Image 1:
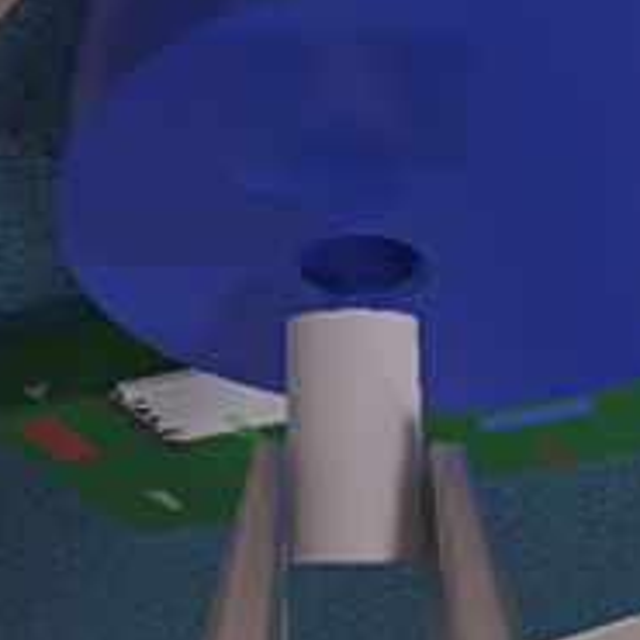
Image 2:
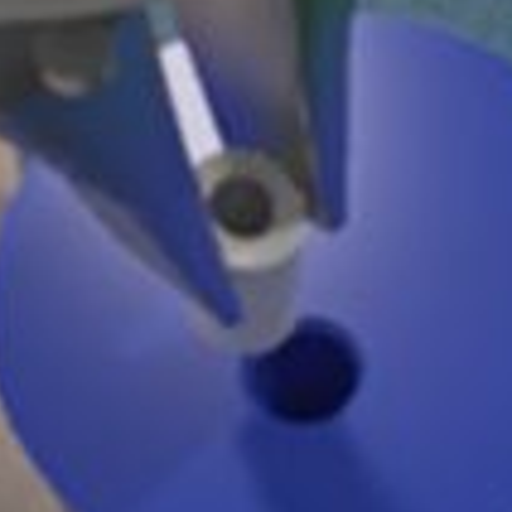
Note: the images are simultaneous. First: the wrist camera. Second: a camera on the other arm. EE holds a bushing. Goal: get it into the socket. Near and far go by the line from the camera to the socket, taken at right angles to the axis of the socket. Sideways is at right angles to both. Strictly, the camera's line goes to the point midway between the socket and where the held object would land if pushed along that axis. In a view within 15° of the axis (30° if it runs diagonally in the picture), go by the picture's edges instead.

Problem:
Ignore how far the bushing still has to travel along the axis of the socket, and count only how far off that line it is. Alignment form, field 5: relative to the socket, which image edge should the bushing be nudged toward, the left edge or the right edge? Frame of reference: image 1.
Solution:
Right edge
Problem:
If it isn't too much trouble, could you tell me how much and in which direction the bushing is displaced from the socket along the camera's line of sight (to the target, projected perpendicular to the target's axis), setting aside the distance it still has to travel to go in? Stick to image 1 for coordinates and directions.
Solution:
6 mm toward the camera
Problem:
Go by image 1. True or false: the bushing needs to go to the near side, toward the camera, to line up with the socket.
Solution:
False
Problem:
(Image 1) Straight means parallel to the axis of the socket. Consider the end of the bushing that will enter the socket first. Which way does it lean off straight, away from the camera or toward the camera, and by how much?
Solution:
Toward the camera, 18.7°
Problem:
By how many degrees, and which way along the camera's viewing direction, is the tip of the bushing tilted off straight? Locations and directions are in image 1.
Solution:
18.7° toward the camera
